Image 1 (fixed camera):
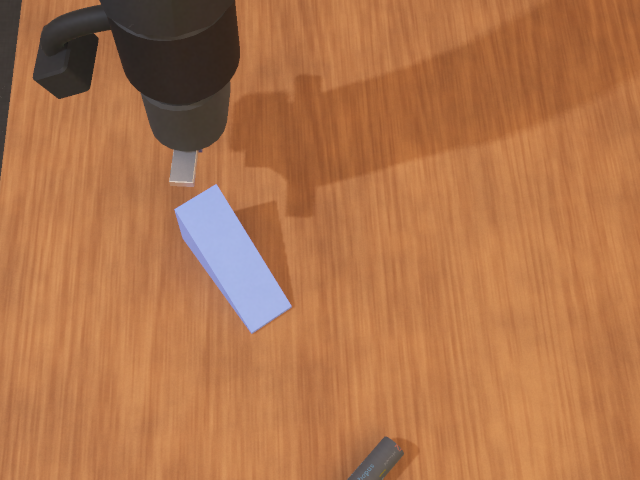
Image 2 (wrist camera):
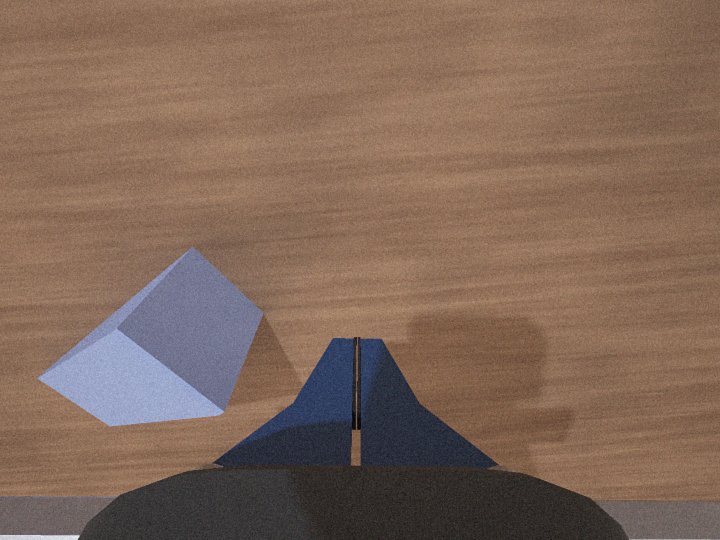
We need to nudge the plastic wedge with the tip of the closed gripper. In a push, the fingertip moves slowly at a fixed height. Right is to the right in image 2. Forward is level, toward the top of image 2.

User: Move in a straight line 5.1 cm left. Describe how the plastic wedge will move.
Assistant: It slides, and turns counterclockwise by about 15° (seen from above).

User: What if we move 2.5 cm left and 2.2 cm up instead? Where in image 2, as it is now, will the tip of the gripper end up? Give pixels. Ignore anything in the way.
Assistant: (227, 417)

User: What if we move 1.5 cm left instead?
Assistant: (294, 345)

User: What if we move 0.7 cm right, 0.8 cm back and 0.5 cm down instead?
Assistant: (382, 356)

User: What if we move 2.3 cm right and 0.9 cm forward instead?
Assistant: (451, 315)

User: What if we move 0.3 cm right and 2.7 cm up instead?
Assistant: (372, 433)

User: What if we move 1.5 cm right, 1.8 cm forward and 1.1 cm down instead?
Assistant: (414, 261)

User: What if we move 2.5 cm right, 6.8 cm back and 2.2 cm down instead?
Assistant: (424, 452)

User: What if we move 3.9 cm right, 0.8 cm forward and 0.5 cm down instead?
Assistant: (513, 307)
